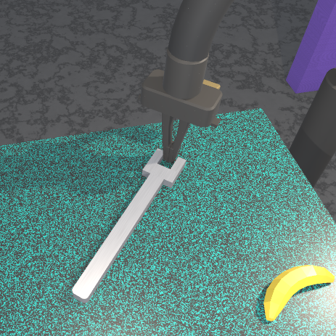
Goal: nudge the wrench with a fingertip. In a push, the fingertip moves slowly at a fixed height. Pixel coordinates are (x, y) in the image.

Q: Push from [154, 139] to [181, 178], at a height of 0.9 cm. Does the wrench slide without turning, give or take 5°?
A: No.
